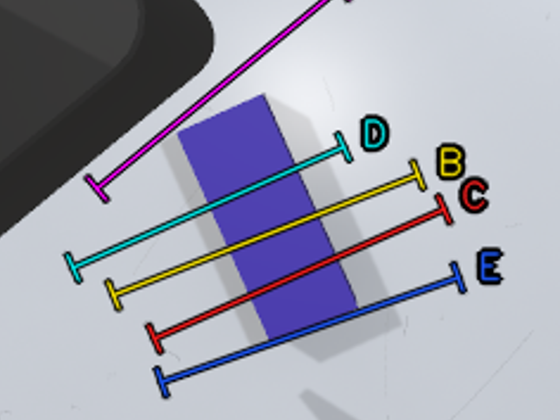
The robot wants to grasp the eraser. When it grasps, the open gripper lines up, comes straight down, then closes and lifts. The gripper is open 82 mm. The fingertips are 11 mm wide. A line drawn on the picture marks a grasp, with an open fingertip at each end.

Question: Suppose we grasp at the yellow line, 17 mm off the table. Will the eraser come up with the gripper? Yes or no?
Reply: No
